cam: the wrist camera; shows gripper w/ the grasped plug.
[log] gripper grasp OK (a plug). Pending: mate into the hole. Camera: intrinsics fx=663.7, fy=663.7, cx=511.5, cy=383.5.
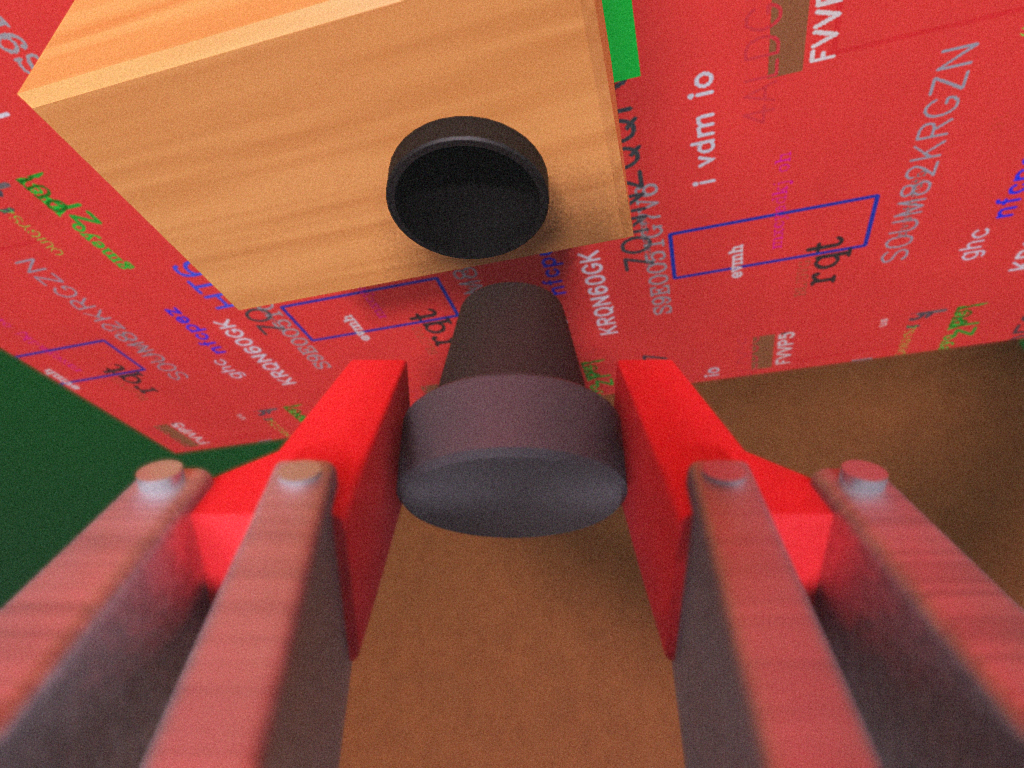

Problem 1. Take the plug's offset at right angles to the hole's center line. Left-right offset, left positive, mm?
-8 mm
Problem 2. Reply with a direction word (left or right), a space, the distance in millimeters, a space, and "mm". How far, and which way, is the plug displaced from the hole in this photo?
right 8 mm
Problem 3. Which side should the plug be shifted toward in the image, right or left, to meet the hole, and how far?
Left, 8 mm
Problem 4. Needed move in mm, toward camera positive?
10 mm
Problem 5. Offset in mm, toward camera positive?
-10 mm
